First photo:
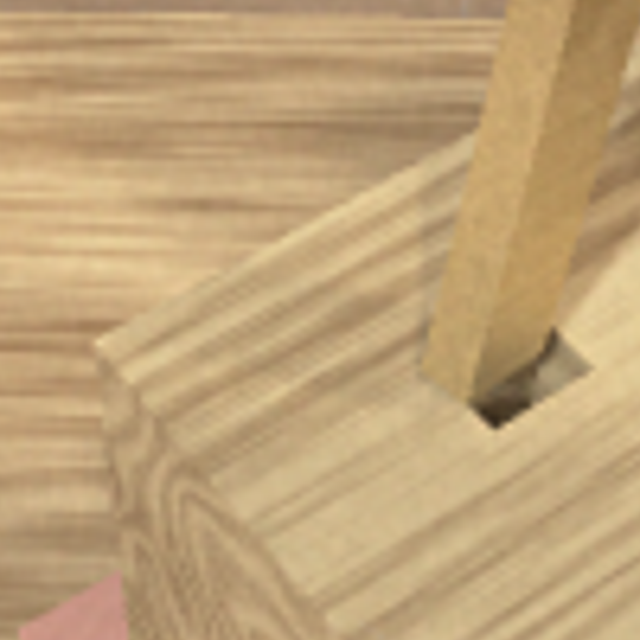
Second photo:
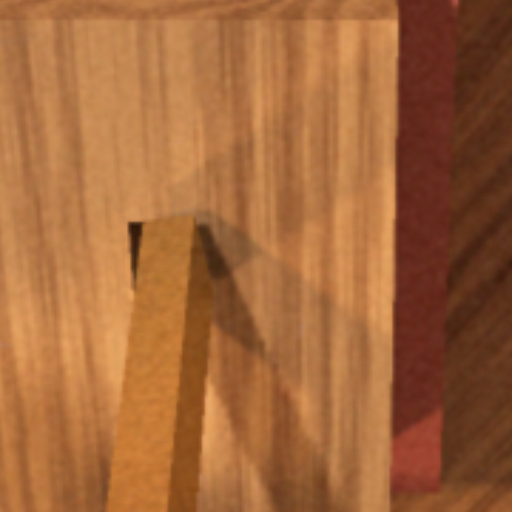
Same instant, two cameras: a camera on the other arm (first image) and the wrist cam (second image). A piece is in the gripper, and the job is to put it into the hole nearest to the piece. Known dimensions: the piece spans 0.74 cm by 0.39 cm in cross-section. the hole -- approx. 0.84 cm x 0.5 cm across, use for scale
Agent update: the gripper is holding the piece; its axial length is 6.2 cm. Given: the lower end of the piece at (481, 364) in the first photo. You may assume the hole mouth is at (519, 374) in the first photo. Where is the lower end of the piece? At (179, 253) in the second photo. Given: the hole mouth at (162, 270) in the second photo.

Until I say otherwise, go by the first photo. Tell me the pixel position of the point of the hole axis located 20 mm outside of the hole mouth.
(551, 162)

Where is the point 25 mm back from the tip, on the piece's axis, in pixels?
(564, 54)

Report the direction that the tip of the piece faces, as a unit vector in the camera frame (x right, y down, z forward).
[-0.09, 0.66, 0.75]

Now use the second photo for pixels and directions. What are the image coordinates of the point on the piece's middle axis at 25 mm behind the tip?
(156, 485)

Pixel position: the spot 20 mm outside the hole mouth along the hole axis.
(133, 411)

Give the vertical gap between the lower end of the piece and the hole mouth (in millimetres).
1.1 mm

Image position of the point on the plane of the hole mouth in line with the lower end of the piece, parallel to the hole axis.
(180, 247)

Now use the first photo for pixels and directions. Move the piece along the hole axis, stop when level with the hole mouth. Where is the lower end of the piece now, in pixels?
(479, 375)

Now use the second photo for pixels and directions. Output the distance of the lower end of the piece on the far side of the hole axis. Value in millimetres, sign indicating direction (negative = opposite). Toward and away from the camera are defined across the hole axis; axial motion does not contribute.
-2.4

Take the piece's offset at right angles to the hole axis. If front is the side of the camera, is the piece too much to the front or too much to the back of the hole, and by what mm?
Too much to the front, 2.4 mm.

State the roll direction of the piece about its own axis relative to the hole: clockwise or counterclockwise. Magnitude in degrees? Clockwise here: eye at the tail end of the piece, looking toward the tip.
Counterclockwise, 8°

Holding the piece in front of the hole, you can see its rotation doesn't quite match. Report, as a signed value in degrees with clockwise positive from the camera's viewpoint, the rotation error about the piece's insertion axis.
-8 degrees

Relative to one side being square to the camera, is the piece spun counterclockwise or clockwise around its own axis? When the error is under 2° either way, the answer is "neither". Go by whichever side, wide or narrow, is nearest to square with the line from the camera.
Counterclockwise

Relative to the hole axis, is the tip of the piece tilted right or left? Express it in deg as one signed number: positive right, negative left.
-3

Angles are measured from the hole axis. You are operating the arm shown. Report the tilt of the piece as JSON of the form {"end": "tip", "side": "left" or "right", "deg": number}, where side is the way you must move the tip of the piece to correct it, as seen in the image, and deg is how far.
{"end": "tip", "side": "right", "deg": 3}

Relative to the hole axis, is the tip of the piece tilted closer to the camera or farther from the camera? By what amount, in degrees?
Closer, 9°

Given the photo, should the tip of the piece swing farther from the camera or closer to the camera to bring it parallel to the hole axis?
Farther

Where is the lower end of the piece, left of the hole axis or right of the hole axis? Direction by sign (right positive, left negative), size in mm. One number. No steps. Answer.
1.0

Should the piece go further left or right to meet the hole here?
left

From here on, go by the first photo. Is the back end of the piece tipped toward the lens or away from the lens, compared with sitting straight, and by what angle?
Away from the lens, 8°

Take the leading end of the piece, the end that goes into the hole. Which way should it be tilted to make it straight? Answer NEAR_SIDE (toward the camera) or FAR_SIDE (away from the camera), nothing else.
FAR_SIDE
